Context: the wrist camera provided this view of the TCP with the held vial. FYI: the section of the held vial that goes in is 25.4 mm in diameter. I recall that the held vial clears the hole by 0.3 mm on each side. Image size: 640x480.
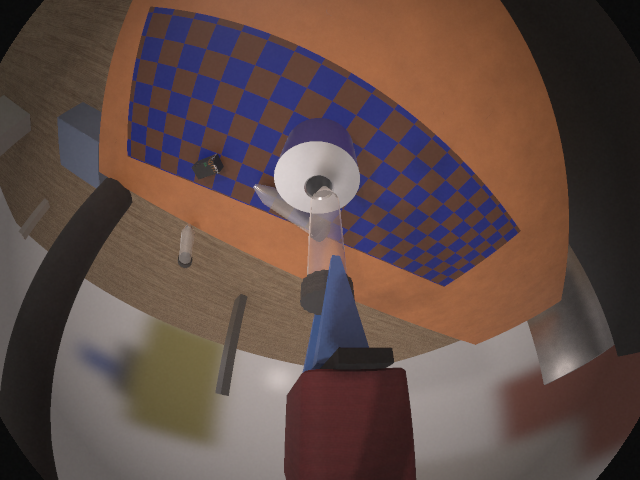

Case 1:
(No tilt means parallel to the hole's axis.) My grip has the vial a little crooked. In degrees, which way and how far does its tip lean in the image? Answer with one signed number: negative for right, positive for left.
2°
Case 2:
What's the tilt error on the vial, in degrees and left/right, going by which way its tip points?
2° left
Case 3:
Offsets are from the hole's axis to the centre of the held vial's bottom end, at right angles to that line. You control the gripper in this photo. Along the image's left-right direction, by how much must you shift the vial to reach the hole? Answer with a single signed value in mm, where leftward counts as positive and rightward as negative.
+5.2 mm
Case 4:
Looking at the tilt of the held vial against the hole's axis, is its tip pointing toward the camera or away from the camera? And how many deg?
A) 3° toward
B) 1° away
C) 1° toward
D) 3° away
D
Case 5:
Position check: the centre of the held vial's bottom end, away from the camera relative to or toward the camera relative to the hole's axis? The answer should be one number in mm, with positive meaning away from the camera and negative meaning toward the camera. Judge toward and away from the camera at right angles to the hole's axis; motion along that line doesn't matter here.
0.4
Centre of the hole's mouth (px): (319, 187)
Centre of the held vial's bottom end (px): (324, 188)
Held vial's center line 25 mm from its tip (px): (324, 203)
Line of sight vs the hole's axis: 34°
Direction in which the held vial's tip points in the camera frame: [0.00, -0.70, 0.71]
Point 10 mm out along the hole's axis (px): (318, 193)
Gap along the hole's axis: 0.3 mm
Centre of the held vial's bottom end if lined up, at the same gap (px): (319, 188)
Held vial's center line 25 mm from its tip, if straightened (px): (324, 204)
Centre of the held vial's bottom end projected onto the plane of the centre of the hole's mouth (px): (324, 188)
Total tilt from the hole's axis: 3°
